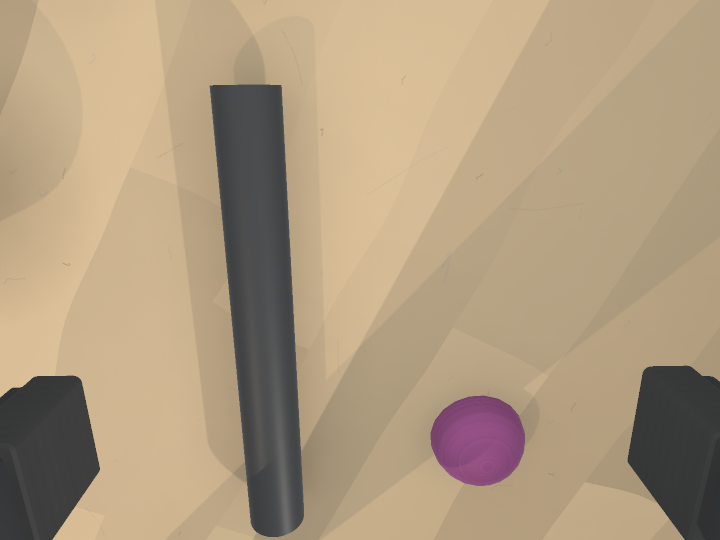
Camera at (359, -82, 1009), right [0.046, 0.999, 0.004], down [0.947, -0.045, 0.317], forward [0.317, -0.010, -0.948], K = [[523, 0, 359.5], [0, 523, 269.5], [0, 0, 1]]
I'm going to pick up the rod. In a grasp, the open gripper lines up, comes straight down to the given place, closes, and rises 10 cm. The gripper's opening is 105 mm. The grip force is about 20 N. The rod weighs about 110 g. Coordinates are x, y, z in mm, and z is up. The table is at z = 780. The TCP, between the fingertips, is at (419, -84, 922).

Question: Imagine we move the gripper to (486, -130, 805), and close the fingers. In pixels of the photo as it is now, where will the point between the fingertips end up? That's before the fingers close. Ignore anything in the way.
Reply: (265, 399)

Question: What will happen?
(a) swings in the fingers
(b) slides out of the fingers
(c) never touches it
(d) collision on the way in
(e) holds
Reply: b

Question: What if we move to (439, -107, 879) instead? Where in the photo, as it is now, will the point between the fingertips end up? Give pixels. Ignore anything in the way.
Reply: (283, 398)

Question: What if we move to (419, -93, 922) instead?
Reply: (319, 422)

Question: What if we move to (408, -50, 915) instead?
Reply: (532, 346)

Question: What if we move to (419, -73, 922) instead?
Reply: (421, 418)

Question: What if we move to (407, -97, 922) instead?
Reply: (289, 371)

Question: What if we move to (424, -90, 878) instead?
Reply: (339, 345)

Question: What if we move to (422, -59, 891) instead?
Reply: (462, 354)

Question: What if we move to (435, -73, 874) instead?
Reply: (401, 369)
